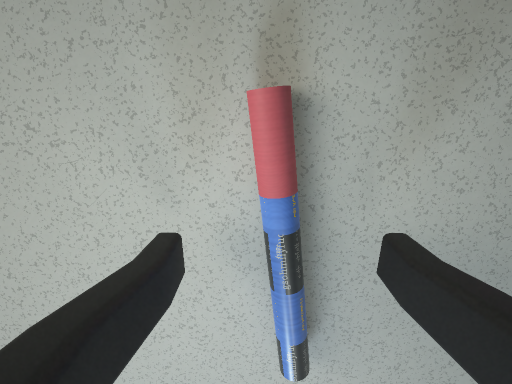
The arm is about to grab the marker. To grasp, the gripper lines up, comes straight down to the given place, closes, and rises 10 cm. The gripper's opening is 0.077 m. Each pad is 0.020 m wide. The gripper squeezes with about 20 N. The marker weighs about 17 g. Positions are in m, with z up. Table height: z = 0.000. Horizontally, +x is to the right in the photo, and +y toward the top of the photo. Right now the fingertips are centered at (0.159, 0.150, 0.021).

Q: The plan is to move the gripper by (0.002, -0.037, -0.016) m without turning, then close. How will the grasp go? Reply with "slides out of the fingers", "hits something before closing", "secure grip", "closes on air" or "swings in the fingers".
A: secure grip

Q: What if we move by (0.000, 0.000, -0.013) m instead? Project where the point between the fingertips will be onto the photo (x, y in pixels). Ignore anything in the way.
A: (278, 239)
